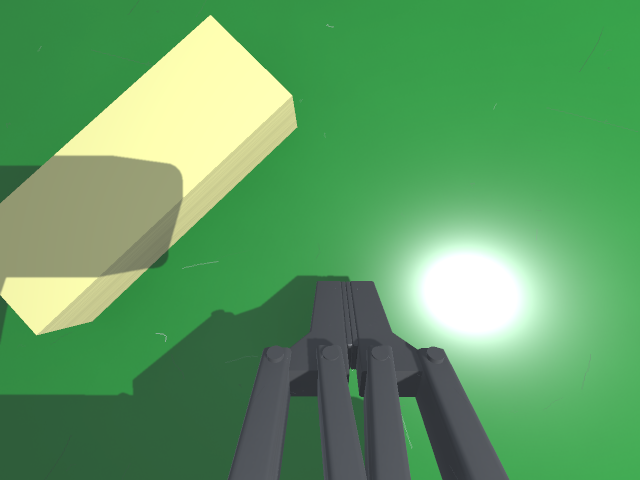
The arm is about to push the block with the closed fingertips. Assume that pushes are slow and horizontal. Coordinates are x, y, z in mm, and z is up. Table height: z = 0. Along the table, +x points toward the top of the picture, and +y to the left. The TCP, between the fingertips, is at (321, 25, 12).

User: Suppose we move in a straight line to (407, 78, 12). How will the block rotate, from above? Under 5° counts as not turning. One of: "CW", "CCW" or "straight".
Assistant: CCW

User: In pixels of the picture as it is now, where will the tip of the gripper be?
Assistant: (211, 77)
